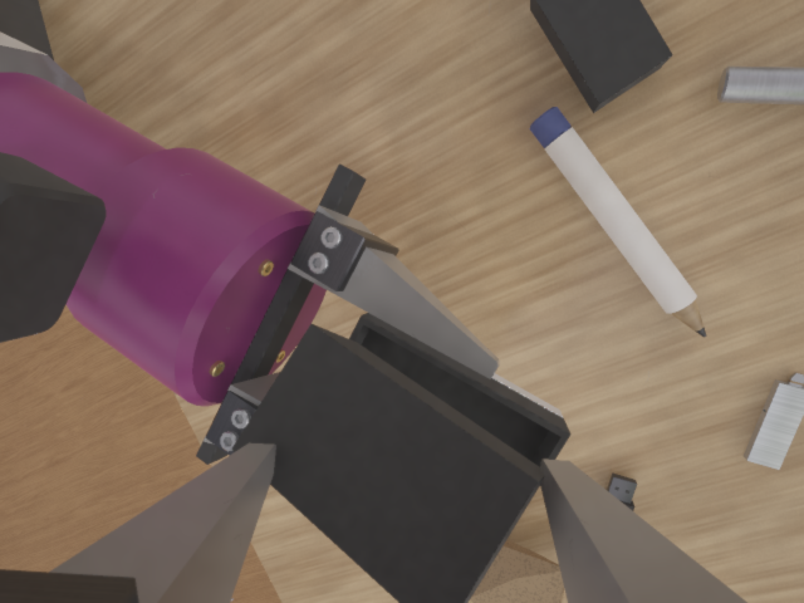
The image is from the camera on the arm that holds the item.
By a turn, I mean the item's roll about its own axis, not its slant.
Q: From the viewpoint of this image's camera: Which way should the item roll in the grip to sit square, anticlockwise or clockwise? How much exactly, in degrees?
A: 31° anticlockwise
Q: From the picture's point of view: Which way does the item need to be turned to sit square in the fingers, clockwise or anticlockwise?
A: anticlockwise
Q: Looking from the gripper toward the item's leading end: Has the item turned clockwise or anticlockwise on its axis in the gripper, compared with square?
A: clockwise
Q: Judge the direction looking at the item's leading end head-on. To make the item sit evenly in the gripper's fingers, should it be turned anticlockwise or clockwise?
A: clockwise
